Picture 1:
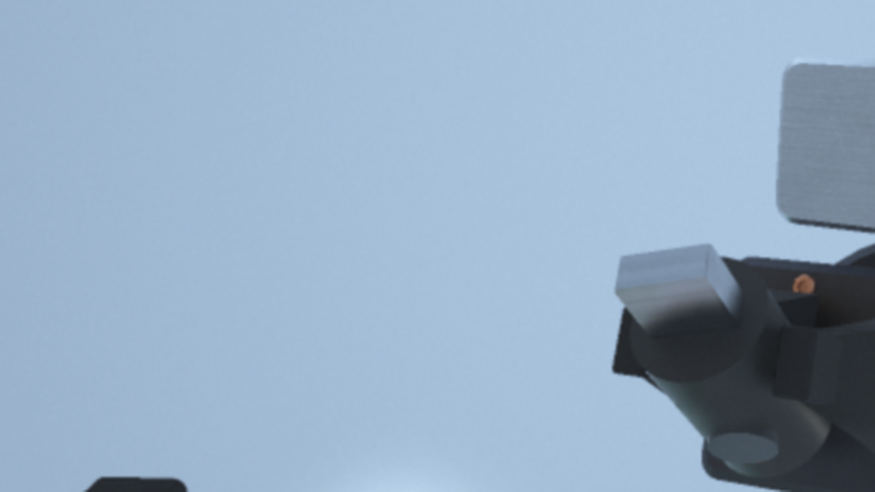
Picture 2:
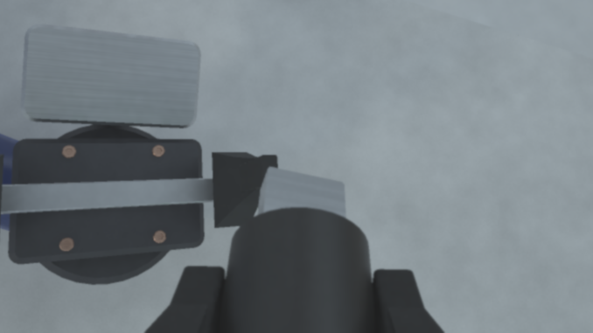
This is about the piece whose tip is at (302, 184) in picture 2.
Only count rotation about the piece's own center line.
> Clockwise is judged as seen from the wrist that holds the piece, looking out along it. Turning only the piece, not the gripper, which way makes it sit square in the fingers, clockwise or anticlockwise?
Anticlockwise
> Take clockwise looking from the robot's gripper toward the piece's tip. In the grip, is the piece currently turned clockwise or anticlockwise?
Clockwise
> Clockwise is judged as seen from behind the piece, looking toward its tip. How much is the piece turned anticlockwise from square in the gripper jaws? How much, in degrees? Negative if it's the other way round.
-15
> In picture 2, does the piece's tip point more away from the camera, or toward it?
Away
